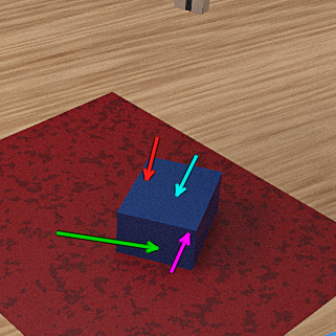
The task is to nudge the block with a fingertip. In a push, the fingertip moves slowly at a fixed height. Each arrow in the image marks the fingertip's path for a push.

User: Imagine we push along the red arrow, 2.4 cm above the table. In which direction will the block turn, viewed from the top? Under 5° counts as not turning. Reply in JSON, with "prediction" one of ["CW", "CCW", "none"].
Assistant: {"prediction": "CCW"}
